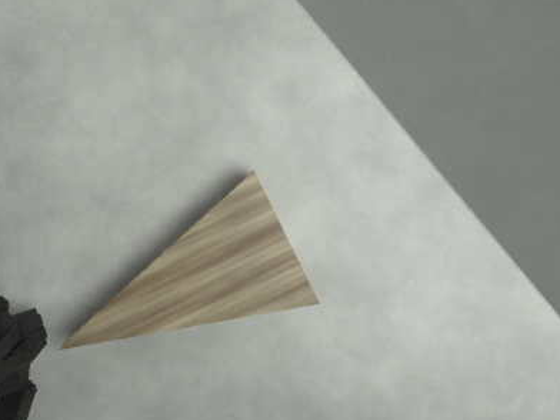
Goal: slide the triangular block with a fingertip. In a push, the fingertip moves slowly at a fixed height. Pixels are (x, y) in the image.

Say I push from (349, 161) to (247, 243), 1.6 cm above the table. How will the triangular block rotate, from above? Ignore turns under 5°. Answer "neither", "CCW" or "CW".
neither
